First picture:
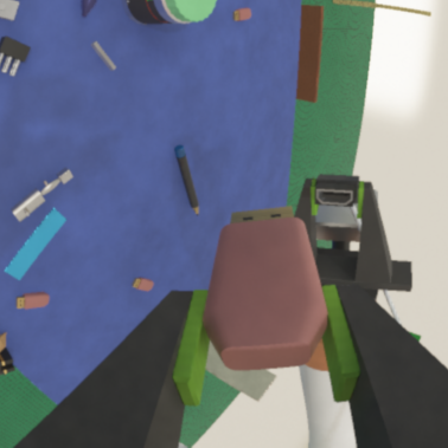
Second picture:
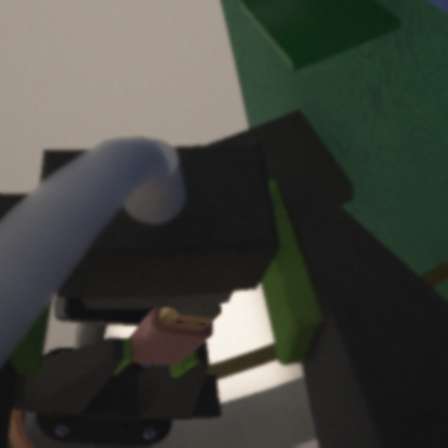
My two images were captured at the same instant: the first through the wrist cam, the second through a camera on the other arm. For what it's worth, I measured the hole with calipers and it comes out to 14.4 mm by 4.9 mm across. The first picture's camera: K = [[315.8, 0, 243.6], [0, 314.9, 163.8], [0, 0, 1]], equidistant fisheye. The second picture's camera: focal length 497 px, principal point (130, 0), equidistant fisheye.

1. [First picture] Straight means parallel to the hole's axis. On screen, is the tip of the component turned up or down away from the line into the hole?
up
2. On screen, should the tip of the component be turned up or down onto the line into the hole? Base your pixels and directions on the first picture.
down
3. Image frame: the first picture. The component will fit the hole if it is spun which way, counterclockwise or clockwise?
clockwise
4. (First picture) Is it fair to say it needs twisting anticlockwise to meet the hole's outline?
No
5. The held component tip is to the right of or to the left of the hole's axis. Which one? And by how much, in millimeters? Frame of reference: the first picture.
left, 10 mm
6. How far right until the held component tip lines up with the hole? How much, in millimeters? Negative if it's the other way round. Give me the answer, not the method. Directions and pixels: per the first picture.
10
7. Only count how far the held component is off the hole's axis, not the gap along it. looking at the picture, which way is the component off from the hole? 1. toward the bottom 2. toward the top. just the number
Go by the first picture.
2
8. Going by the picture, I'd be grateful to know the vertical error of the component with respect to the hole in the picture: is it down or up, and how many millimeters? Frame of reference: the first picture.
Up, 12 mm
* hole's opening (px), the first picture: (334, 197)
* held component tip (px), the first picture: (262, 217)
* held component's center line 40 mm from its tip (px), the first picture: (266, 356)
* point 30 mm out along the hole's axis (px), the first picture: (324, 219)
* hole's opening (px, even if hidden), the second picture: (157, 279)
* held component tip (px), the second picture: (197, 309)
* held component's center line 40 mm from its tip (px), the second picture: (147, 355)
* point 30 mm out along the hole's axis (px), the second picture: (158, 326)
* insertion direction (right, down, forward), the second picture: [-0.05, -0.76, -0.65]
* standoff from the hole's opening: 67 mm
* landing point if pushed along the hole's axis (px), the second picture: (225, 192)
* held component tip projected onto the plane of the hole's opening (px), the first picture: (312, 168)
